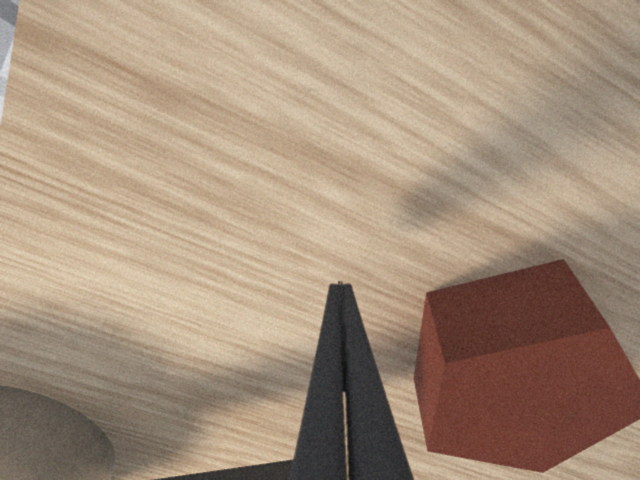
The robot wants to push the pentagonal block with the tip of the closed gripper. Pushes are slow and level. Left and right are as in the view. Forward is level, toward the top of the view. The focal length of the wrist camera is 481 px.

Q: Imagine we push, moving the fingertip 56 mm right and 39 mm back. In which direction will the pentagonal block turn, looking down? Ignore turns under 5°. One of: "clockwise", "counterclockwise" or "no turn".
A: no turn

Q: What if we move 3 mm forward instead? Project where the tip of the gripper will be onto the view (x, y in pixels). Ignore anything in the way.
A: (340, 290)

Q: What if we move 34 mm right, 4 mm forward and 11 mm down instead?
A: (435, 267)

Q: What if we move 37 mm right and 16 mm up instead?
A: (457, 329)
